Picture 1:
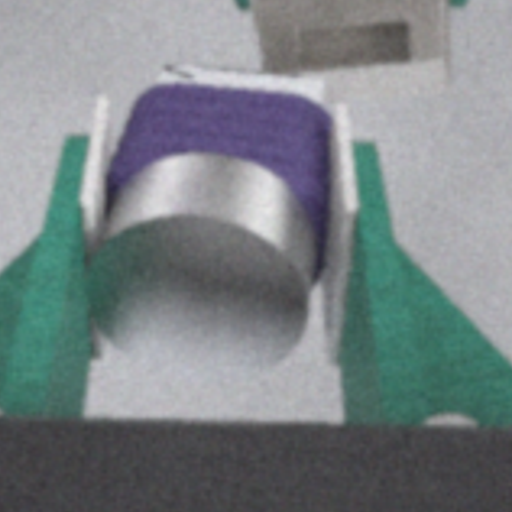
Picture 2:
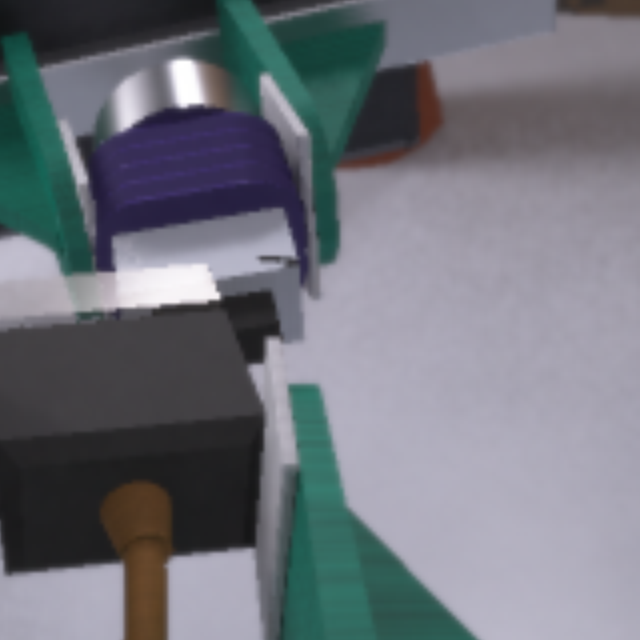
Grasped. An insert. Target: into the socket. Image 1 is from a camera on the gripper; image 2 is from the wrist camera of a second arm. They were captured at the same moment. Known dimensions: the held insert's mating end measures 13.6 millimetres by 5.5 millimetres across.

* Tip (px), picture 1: (247, 88)
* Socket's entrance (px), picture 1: (354, 47)
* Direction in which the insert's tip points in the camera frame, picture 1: [0.12, -0.56, 0.82]
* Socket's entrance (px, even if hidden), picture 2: (91, 339)
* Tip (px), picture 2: (220, 351)
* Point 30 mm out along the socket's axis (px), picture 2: (55, 202)
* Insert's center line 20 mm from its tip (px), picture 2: (199, 246)
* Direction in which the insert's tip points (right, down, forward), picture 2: [0.07, 0.69, -0.72]
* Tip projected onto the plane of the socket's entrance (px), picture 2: (222, 357)
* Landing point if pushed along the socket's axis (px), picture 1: (247, 83)
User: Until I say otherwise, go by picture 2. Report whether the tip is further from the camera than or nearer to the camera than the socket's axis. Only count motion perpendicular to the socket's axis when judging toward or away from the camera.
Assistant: Further
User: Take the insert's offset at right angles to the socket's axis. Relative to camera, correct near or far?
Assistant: Near
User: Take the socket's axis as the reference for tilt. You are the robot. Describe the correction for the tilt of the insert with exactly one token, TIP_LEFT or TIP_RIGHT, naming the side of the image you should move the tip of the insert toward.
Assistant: TIP_RIGHT
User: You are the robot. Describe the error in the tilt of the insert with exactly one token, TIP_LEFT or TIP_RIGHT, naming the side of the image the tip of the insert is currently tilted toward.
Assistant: TIP_LEFT
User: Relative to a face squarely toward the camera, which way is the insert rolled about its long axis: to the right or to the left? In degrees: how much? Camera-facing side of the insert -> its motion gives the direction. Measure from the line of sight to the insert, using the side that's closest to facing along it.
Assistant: 3° right
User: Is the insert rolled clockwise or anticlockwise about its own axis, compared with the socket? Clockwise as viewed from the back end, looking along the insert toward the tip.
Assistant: Clockwise
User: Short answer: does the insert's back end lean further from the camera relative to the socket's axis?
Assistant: No
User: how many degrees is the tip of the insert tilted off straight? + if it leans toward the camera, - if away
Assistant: -3°
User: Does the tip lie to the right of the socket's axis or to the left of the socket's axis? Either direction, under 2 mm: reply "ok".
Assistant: Right
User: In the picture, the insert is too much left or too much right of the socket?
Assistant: Too much right
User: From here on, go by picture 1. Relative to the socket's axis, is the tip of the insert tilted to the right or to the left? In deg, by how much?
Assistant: 5° right
